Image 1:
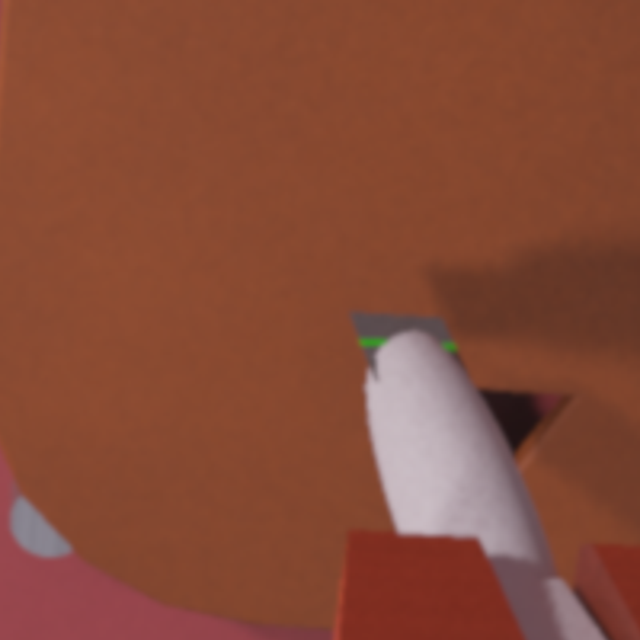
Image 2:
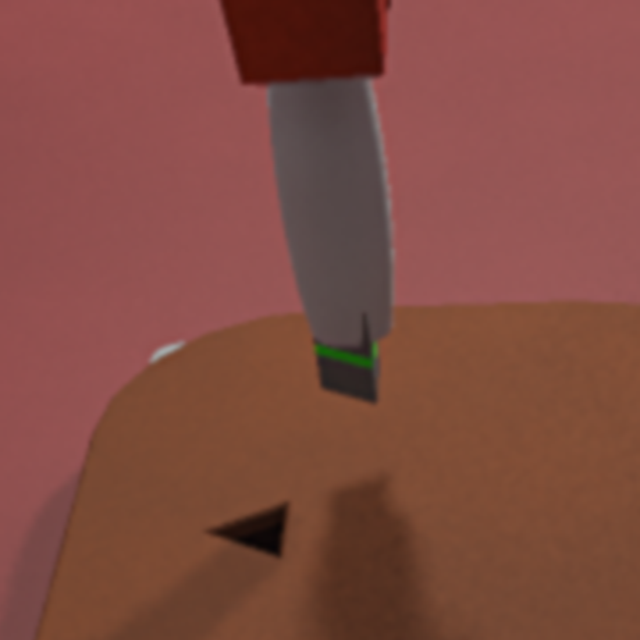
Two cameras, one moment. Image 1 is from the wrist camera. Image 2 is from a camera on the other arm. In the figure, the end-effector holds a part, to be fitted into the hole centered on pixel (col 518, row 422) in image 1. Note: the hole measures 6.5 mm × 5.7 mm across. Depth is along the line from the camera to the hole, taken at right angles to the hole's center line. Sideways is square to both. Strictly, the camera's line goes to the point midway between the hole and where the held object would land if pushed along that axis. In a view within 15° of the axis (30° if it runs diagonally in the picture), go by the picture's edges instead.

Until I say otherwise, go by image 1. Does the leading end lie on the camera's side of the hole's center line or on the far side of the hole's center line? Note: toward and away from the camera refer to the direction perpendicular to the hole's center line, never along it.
camera's side
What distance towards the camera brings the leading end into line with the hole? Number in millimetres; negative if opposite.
-11
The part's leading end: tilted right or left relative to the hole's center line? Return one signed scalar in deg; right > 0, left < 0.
-0.7
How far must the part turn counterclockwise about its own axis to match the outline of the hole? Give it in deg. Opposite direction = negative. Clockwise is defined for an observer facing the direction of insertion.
0.0
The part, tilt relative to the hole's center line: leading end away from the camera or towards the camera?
towards
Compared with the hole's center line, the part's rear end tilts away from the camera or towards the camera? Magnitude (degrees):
2.3° away
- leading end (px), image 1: (391,337)
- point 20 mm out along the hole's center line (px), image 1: (602,603)
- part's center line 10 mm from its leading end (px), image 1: (427,425)
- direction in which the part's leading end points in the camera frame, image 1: [-0.02, -0.27, 0.96]
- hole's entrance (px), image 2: (258,529)
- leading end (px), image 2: (359,387)
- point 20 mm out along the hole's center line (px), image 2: (226,300)
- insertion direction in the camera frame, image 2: [0.04, 0.77, 0.63]
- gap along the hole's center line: 6 mm
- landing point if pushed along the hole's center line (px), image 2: (366,454)
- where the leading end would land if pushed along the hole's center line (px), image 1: (374,292)
